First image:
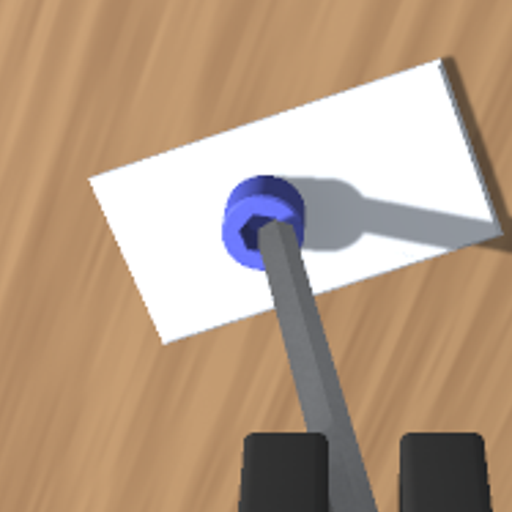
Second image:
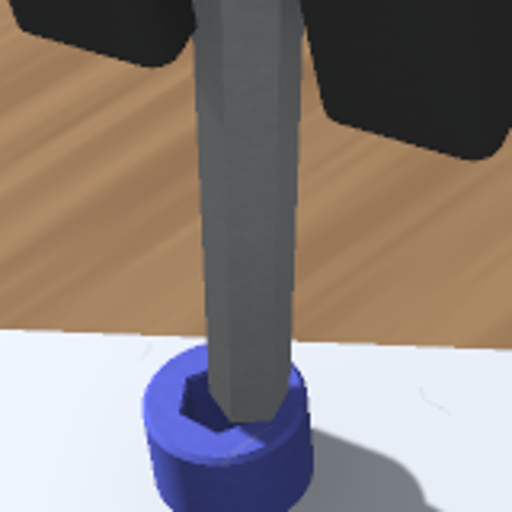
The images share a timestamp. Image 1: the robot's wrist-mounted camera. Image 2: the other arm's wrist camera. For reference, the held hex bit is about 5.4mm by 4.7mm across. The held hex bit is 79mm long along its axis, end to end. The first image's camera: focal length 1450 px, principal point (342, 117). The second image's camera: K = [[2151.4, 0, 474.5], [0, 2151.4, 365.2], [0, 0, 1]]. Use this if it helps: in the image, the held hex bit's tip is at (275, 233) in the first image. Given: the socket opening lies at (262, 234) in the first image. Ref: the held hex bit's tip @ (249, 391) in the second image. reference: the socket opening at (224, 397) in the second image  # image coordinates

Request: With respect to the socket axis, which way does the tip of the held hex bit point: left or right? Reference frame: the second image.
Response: Left

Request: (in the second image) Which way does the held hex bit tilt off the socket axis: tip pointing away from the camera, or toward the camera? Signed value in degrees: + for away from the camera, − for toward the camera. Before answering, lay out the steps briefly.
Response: Tip at (249, 391)
30 mm back along its center line: (248, 173)
If it were straight, that would be at (205, 49)
The difference has a component of 108.6 px toward the camera
At about 11.83 px/mm, that's 108.6 / 11.83 = 9.2 mm
Its rear end leans asin(9.2 / 30) = 18° that way, so its tip points away from the camera
Answer: +18

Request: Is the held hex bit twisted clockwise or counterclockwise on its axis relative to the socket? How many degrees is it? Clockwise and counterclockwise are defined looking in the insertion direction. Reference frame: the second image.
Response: 20° clockwise

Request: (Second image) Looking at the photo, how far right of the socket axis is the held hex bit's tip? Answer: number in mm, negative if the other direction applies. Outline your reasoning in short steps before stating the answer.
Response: Tip at (249, 391), socket at (224, 397)
Gap along the axis ≈ 0.8 mm
Pushed straight in, it lands at (250, 399)
Its miss has a component of 25.7 px right
Scale that way ≈ 14.77 px/mm
Offset = 25.7 / 14.77 = 1.7 mm
Answer: +1.7
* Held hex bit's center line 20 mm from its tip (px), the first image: (302, 331)
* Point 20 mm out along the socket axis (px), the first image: (254, 302)
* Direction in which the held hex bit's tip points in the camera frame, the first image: [-0.21, -0.54, 0.81]
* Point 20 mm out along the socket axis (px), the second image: (193, 184)
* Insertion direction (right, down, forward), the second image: [0.01, 0.66, 0.75]
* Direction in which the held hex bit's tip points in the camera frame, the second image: [-0.09, 0.41, 0.91]
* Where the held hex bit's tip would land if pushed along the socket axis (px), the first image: (275, 231)

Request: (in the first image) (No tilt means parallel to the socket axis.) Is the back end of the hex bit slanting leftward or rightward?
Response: It slants rightward.
